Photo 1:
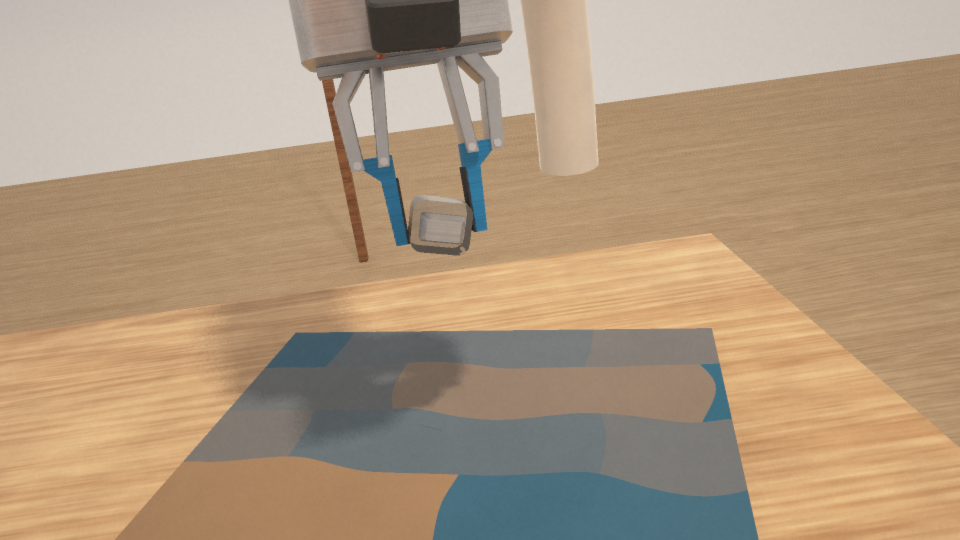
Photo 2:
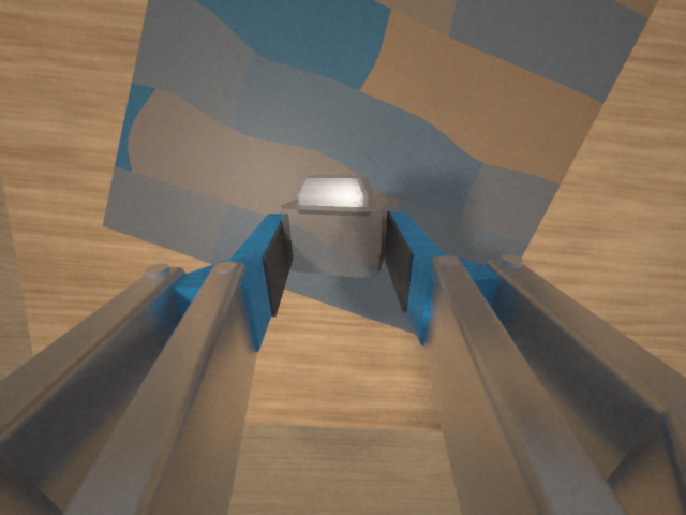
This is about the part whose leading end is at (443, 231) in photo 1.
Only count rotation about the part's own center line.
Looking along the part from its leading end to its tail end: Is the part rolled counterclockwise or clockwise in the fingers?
Clockwise
